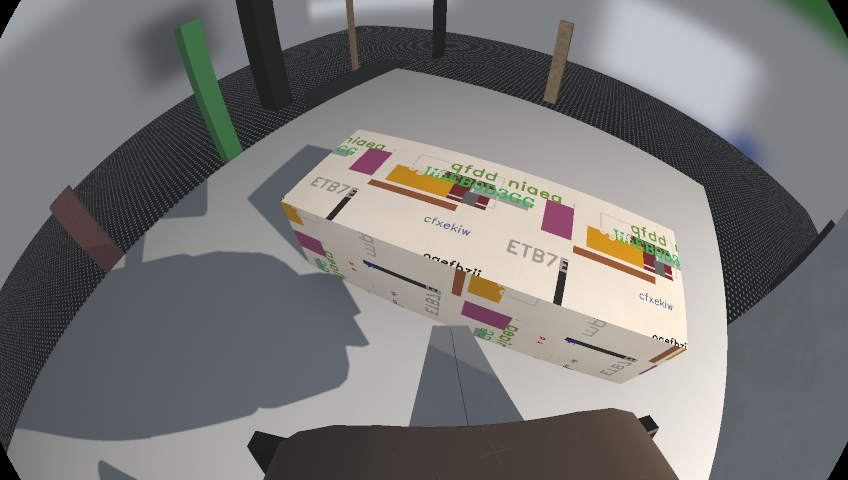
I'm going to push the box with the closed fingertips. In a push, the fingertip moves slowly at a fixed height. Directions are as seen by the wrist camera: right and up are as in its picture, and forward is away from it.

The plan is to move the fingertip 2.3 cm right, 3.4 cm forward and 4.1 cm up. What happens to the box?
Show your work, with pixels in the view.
The push goes from (448, 344) to (490, 235).
In the view, it goes mostly up.
The center of mass is at (490, 250). Projected to the push's height, it's at (498, 221).
The push's line passes through the center of mass.
Pushing up, through the center of mass, slides it with almost no turn.
Answer: It slides along with almost no turn.

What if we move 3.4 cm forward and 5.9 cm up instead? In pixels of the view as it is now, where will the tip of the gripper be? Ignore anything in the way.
(443, 199)

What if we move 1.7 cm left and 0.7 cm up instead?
(403, 327)
